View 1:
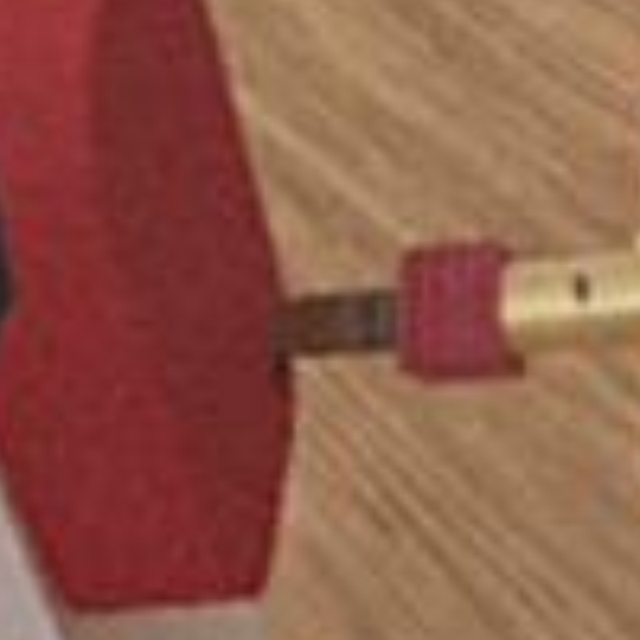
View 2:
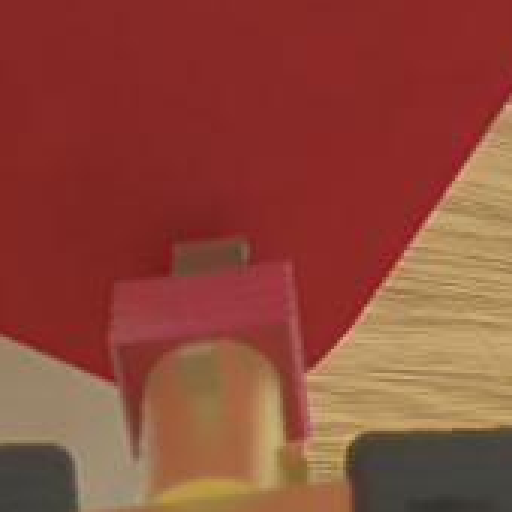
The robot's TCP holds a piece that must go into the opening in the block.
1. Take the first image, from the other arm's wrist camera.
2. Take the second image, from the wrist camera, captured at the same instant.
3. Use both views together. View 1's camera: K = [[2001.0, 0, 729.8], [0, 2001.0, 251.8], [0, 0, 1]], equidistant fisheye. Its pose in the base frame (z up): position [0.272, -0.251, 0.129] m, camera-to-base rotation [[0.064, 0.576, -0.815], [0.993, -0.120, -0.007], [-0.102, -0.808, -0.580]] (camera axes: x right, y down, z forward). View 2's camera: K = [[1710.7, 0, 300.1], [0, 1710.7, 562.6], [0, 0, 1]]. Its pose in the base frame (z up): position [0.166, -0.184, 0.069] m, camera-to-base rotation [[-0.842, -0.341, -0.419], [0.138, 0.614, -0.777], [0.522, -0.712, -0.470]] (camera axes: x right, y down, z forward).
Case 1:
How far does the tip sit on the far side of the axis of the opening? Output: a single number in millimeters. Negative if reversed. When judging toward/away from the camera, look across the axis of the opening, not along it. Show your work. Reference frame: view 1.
View 1: tip at (274, 329), opening at (278, 365)
View 2: tip at (212, 261), opening at (200, 332)
Let g be the gap along the axis, d the offset away from view 1's camera, and s the offset downward in view 1
s ≈ -3.4 mm
In view 1 it looks 0.0 mm out along the axis: 0.97 g + 0.24 d = 0.0
In view 2 it looks -4.9 mm out along the axis: 0.51 g + 0.83 d + 0.22 s = -4.9
Solving: g = 1.5 mm, d = -5.9 mm
So: -5.9

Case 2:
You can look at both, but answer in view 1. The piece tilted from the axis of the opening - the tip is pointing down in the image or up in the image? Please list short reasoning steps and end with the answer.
Tip at (274, 329)
30 mm back along its center line: (588, 303)
If it were straight, that would be at (596, 291)
The difference has a component of 11.3 px down in the image
At about 11.24 px/mm, that's 11.3 / 11.24 = 1.0 mm
Its rear end leans asin(1.0 / 30) = 2° that way, so its tip points up in the image
So: up

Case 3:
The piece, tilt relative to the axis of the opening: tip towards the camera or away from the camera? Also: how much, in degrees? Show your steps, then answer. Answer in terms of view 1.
If it were straight, the piece would be seen about 76° from end-on
It's seen about 67° from end-on
Its rear end leans 76 - 67 = 9° towards the camera, so its tip points away from the camera
So: away, 9 degrees

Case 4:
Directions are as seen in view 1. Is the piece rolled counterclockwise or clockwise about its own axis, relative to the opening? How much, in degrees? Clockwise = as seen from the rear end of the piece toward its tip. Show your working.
Across its tip, its midline runs from (274, 356) to (275, 303)
Matched to the opening, that would run from (267, 347) to (281, 312)
So it's rolled about 38° counterclockwise
So: counterclockwise, 38 degrees

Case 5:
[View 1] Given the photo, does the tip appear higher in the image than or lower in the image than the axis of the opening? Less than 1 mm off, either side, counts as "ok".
higher

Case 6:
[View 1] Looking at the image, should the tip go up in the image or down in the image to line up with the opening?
down
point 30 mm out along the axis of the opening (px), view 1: (590, 329)
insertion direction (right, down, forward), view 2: [-0.14, -0.61, 0.78]
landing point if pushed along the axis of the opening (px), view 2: (210, 251)
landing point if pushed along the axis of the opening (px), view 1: (259, 331)

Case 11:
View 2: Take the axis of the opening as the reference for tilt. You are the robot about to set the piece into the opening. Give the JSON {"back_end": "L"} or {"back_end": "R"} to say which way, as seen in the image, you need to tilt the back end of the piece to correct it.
{"back_end": "R"}
